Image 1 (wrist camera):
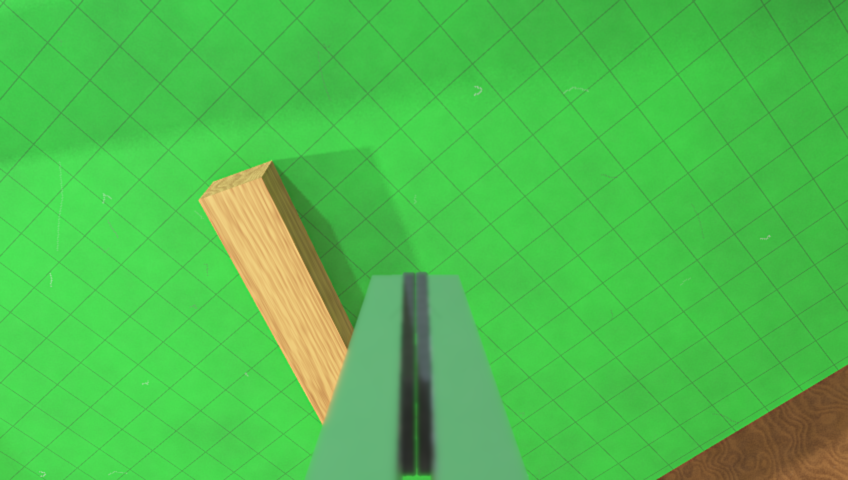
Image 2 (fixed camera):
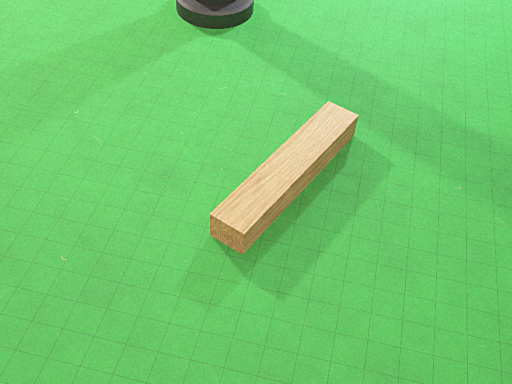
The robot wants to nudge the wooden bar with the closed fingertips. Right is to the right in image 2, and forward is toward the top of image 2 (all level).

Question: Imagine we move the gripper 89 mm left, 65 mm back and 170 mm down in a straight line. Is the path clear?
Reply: Yes
